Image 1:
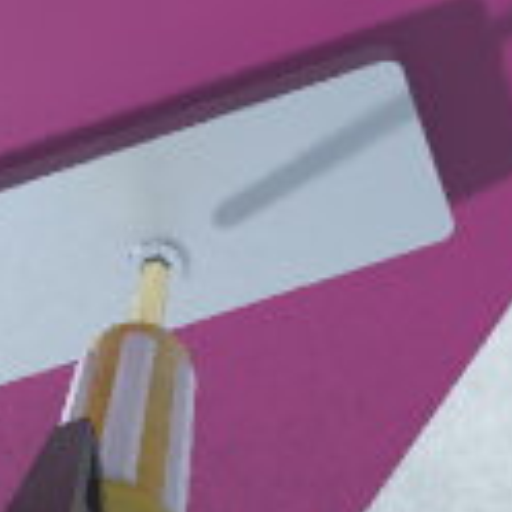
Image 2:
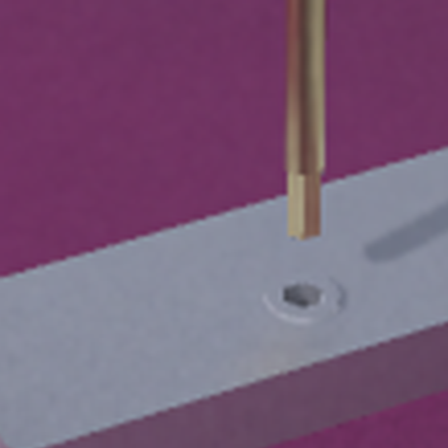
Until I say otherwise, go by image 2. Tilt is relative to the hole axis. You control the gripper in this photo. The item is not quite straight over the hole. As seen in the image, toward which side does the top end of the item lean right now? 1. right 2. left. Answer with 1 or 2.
2
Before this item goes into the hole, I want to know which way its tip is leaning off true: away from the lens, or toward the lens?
Toward the lens
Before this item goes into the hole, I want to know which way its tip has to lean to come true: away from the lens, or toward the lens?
Away from the lens
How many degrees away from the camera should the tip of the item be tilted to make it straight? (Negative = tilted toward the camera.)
3.5°
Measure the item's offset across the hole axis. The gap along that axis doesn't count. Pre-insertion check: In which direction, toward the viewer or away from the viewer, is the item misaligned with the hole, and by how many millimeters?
Away from the viewer, 2 mm
